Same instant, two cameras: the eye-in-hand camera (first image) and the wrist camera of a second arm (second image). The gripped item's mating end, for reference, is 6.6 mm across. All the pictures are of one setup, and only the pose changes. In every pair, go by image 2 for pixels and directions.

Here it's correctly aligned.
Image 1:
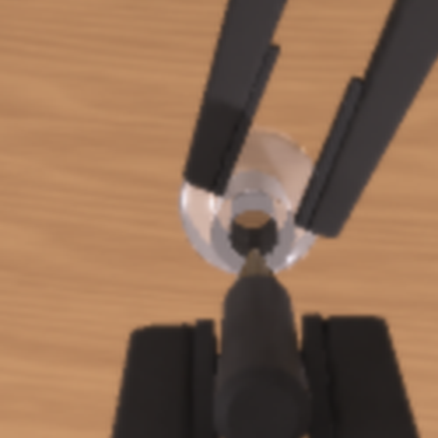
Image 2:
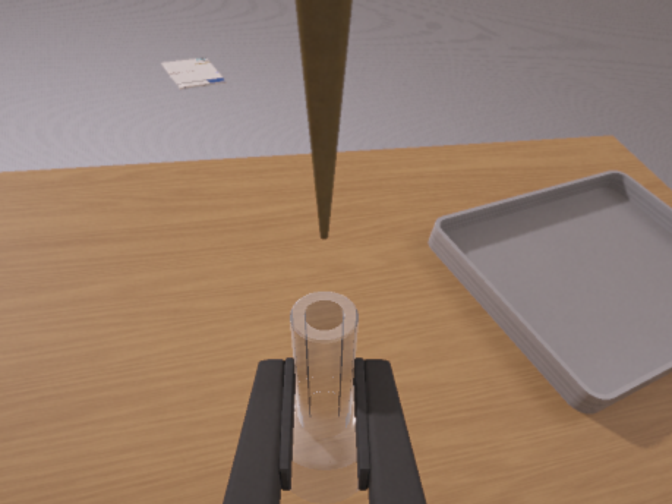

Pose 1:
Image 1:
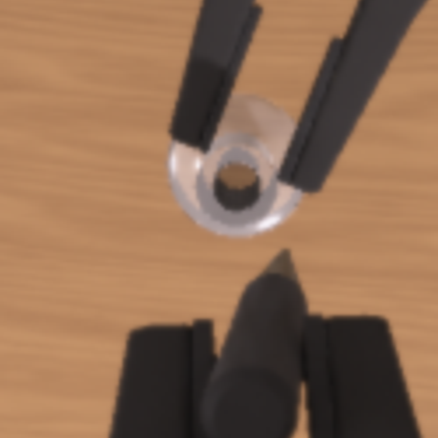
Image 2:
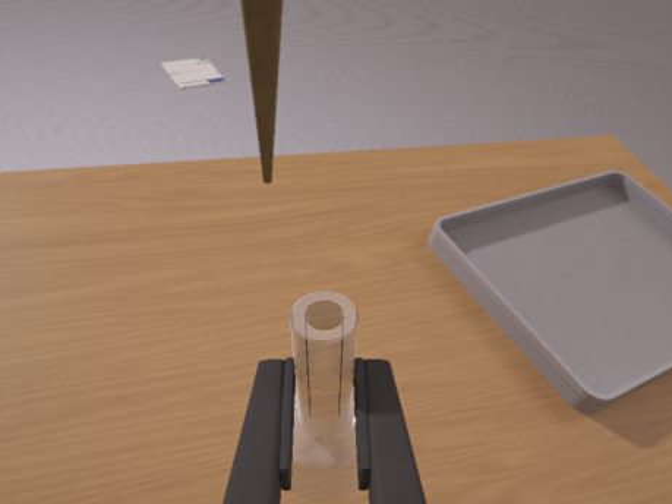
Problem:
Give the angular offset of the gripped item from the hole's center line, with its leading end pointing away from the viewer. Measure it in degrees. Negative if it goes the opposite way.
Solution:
-1

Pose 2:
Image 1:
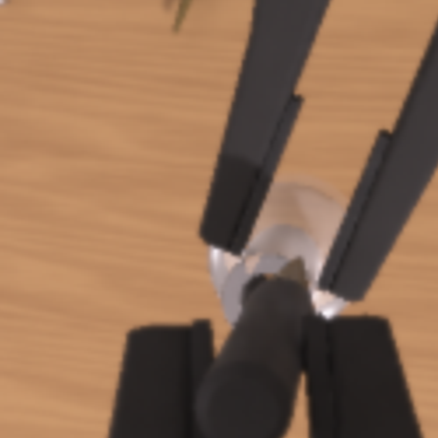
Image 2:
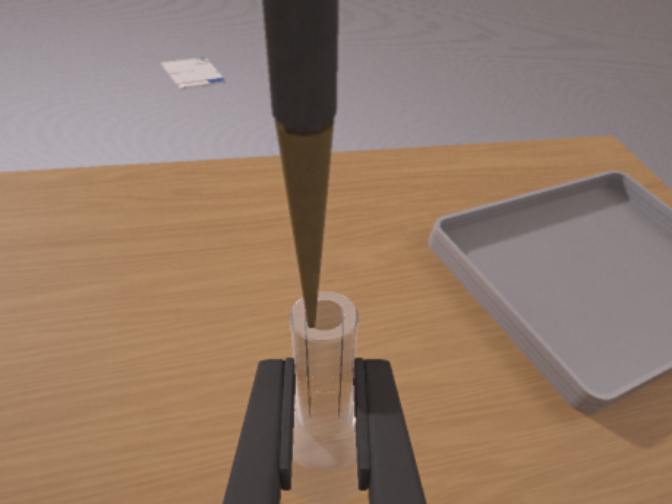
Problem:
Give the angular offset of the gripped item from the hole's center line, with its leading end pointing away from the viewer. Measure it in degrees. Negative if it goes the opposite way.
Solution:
0

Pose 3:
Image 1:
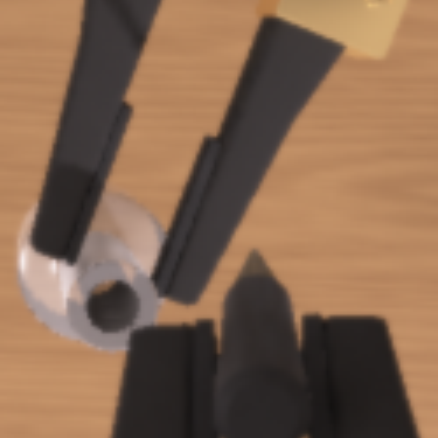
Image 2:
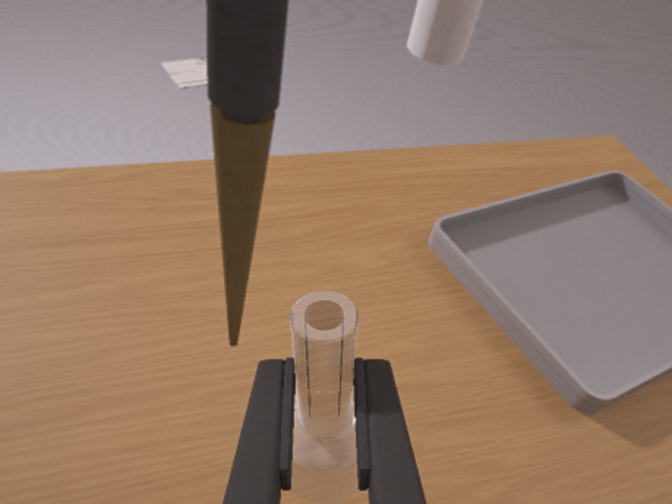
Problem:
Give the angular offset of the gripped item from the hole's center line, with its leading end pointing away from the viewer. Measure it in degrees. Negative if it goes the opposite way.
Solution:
-4
